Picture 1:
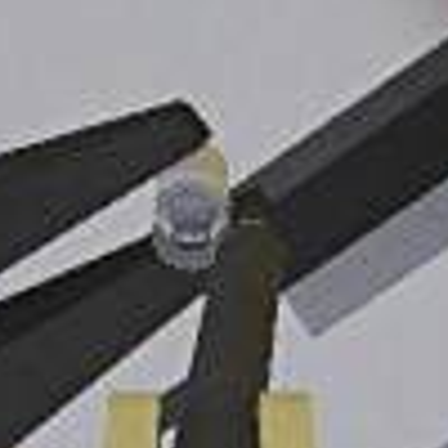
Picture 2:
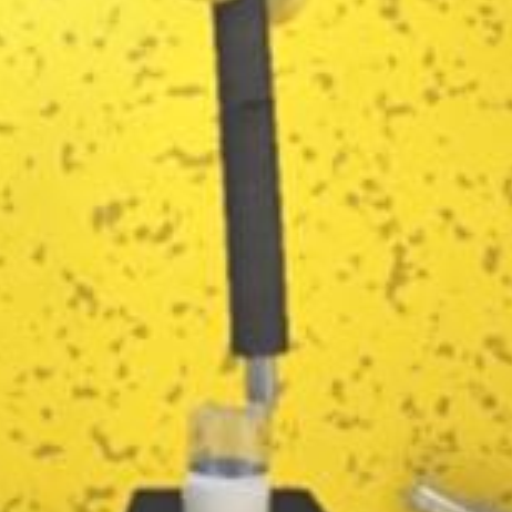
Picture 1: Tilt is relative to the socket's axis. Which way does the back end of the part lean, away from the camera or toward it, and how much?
Toward the camera, 2 degrees.

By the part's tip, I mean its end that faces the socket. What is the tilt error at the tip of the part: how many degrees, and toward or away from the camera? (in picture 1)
2° away from the camera

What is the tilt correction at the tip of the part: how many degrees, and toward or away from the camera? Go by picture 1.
2° toward the camera

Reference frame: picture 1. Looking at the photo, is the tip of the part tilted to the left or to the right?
To the right.

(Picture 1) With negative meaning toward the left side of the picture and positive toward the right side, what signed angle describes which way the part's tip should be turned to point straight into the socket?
-5°

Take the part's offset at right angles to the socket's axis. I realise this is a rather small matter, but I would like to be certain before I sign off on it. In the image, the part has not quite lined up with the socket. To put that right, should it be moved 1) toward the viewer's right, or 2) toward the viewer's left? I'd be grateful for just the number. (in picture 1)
2
